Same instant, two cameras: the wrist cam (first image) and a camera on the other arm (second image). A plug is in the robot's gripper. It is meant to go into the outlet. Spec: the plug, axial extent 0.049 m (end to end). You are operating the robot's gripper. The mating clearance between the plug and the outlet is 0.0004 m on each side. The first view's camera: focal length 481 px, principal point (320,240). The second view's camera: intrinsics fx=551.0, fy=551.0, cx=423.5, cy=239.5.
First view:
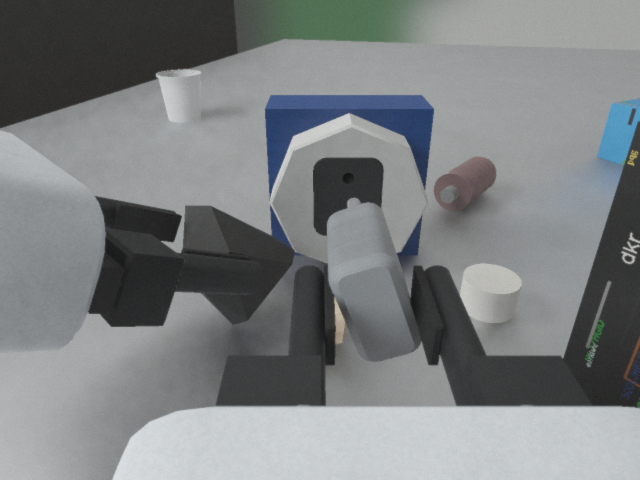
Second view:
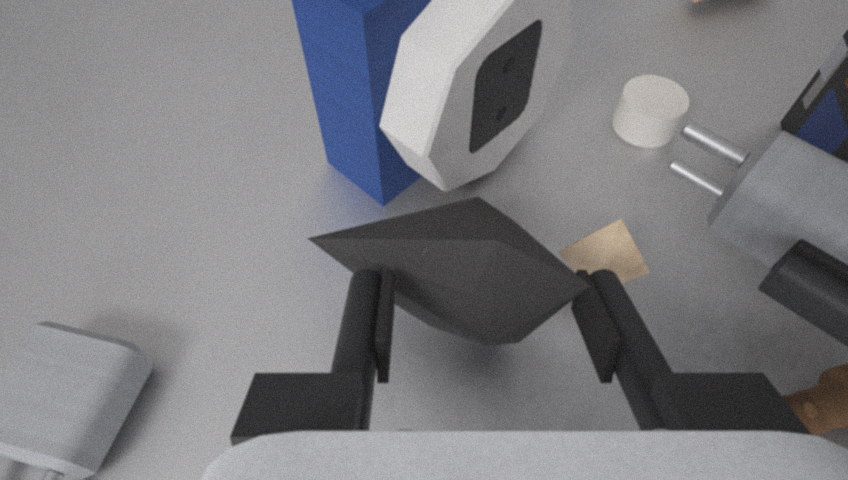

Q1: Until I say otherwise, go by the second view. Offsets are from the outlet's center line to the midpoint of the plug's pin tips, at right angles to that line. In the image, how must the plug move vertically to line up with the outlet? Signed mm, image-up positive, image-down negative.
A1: -10.1 mm
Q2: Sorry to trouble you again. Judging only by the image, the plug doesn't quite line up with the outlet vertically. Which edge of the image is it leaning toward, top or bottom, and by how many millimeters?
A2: Top, 10.1 mm
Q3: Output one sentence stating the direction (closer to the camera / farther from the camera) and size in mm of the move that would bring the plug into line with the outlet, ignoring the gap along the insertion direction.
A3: Move it 6.9 mm farther from the camera.
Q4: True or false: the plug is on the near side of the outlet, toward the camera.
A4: True
